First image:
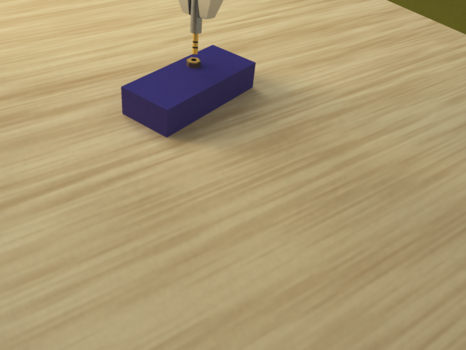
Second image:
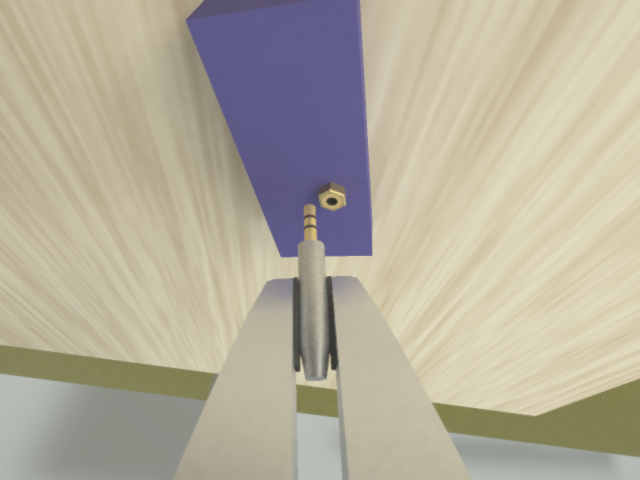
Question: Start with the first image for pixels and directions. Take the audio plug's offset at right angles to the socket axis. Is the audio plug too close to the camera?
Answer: Yes.
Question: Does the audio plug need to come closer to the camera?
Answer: No.
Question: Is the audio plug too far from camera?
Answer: No
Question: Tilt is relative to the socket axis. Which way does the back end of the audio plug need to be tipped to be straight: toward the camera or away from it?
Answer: The back end needs to be tipped toward the camera.
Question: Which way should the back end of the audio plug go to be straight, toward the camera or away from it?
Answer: Toward the camera, by 11°.
